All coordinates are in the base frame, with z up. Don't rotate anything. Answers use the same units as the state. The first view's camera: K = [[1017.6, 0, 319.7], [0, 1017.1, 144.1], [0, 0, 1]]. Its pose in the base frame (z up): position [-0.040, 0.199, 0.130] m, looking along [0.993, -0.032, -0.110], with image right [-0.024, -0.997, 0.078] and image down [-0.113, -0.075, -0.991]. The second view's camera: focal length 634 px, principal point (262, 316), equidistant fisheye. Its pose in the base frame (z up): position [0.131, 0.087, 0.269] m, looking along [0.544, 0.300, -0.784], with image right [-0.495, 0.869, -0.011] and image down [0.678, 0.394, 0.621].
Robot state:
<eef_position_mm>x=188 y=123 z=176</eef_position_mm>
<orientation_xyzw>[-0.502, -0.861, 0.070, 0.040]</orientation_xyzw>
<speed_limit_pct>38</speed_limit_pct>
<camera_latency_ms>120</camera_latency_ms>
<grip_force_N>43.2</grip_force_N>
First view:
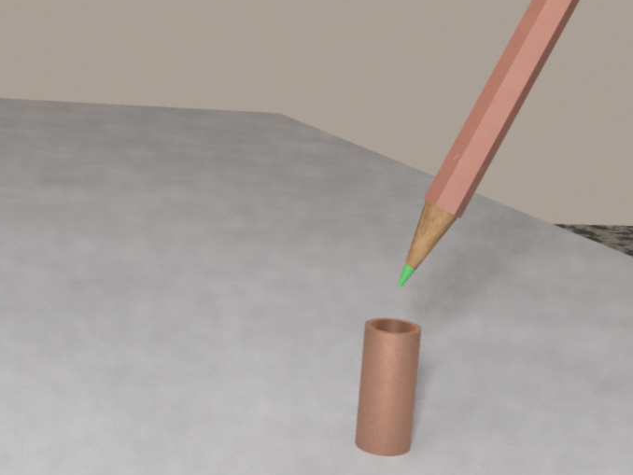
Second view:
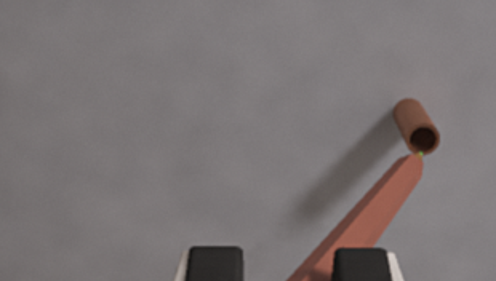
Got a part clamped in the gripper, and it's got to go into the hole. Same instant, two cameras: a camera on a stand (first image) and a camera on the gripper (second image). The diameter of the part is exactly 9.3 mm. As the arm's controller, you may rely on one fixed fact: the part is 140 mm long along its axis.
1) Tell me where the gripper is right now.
x=188 y=123 z=176
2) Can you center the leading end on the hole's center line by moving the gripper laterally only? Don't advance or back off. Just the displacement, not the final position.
x=-3 y=1 z=0
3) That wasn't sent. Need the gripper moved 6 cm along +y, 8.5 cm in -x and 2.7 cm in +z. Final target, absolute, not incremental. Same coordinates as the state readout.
x=103 y=183 z=203
